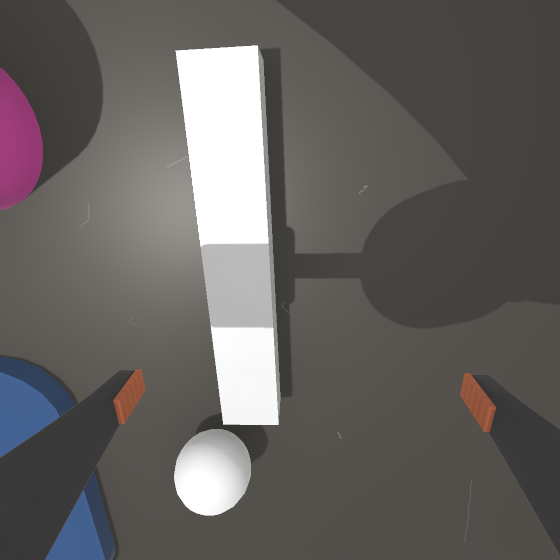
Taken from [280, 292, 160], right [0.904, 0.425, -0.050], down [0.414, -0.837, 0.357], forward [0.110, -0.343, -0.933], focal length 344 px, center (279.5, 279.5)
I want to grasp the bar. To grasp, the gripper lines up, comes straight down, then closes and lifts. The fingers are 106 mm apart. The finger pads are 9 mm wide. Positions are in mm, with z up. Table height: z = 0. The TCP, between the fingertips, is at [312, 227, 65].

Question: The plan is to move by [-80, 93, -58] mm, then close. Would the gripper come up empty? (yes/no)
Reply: yes

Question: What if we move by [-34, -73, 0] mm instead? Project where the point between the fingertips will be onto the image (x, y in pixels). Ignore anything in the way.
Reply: [140, 484]

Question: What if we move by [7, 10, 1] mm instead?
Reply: [330, 370]
